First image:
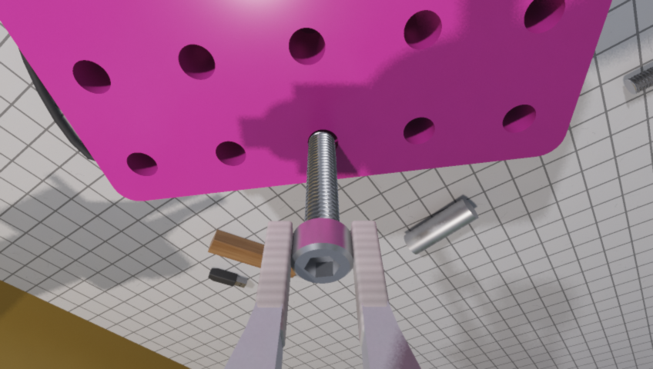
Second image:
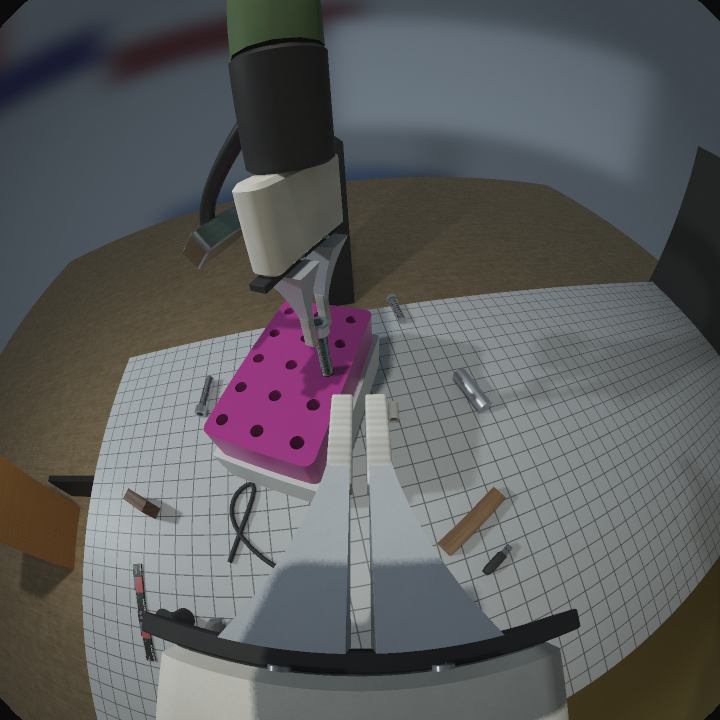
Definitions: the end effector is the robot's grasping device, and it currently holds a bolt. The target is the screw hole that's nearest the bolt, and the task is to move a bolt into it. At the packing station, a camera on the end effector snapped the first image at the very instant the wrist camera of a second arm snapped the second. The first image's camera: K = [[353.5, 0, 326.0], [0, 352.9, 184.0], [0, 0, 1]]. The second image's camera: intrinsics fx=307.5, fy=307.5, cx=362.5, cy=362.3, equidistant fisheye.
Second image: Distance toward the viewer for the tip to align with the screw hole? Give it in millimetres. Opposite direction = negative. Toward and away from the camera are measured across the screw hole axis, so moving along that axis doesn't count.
-0.4
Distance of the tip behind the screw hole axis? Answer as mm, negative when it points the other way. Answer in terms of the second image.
-0.4
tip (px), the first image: [321, 142]
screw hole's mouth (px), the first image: [323, 142]
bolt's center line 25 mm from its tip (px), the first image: [321, 178]
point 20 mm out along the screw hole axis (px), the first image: [323, 170]
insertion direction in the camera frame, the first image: [-0.01, -0.63, 0.77]
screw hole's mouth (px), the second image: [327, 371]
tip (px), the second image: [327, 372]
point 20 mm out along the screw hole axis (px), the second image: [325, 358]
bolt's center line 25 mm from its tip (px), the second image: [324, 355]
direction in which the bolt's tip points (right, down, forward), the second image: [0.04, 0.66, 0.75]
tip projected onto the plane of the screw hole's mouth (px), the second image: [327, 372]
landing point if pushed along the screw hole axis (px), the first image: [321, 142]
